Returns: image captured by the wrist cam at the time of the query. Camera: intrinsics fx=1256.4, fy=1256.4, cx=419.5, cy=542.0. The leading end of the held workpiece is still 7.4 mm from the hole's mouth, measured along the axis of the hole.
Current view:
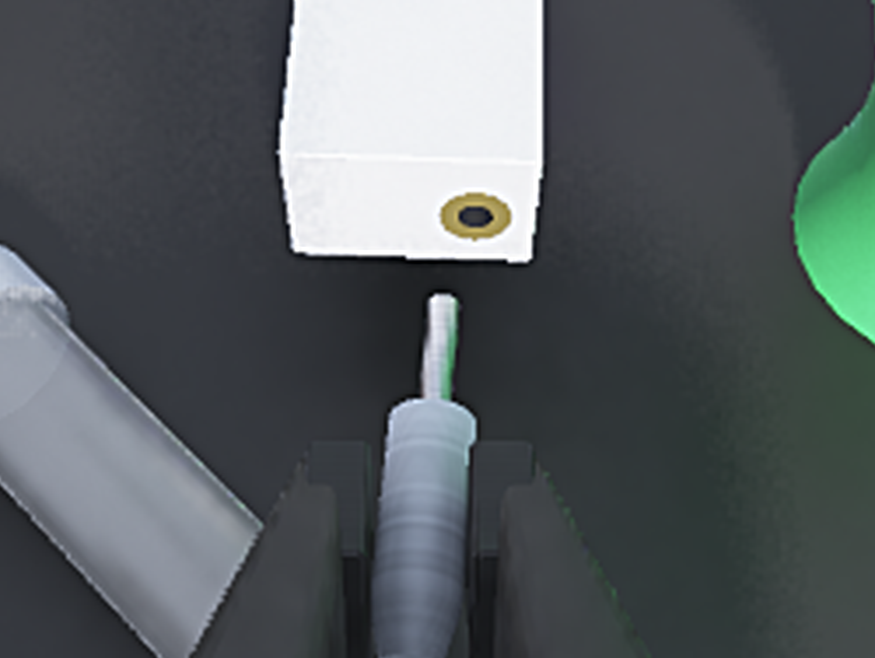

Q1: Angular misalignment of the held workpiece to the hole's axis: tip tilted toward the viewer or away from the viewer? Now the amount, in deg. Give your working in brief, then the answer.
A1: Tip at (444, 301)
30 mm back along its center line: (424, 511)
If it were straight, that would be at (435, 516)
The difference has a component of 4.7 px toward the viewer
At about 3.75 px/mm, that's 4.7 / 3.75 = 1.3 mm
Its back end leans asin(1.3 / 30) = 2° that way, so its tip points away from the viewer
Answer: Away, 2°
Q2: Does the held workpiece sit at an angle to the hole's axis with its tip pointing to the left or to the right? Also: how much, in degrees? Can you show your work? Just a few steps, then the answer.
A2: Tip at (444, 301)
30 mm back along its center line: (424, 511)
If it were straight, that would be at (435, 516)
The difference has a component of 10.9 px to the left
At about 8.66 px/mm, that's 10.9 / 8.66 = 1.3 mm
Its back end leans asin(1.3 / 30) = 2° that way, so its tip points to the right
Answer: Right, 2°
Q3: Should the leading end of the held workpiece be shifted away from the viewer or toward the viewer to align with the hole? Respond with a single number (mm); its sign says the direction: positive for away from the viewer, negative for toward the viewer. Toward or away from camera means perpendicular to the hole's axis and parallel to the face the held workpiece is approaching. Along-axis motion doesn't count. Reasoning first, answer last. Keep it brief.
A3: Tip at (444, 301), hole at (475, 216)
Gap along the axis ≈ 7.4 mm
Pushed straight in, it lands at (446, 253)
Its miss has a component of 37.4 px away from the viewer
Scale that way ≈ 5.07 px/mm
Offset = 37.4 / 5.07 = 7.4 mm
Answer: -7.4
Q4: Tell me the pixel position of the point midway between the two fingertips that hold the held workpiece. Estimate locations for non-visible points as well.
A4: (419, 507)
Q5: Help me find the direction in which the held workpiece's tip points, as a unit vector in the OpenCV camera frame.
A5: [0.08, -0.89, 0.45]
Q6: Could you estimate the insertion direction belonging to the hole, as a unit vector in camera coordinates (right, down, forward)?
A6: [0.04, -0.91, 0.41]
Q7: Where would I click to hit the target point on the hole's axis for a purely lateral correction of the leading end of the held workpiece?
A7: (474, 266)
